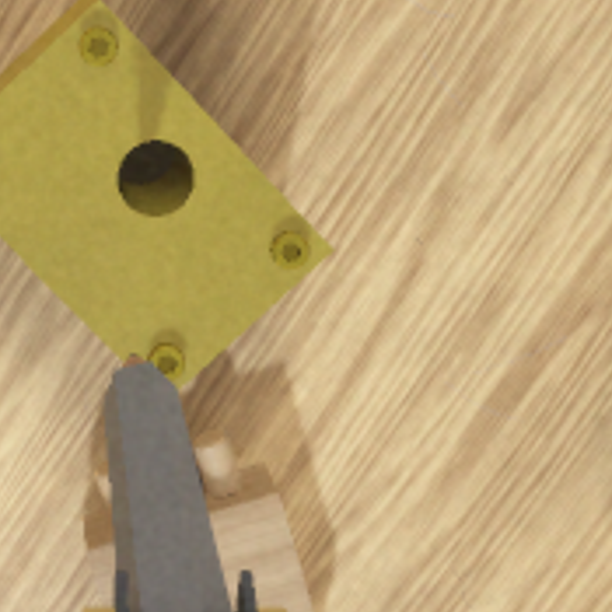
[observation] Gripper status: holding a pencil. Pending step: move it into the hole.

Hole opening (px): (155,178)
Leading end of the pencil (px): (133,356)
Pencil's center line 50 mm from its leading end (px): (155,493)
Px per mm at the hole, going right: 6.0
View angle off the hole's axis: 12 degrees
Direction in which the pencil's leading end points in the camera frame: [0.00, -0.18, 0.98]
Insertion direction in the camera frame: [-0.03, -0.17, 0.98]
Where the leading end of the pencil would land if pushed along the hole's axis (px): (125,326)
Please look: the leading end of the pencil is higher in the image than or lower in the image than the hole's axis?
Lower
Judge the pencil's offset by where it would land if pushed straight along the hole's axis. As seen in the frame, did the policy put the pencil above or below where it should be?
Below
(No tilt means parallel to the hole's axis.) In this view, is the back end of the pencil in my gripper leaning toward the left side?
Yes
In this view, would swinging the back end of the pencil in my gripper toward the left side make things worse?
Yes
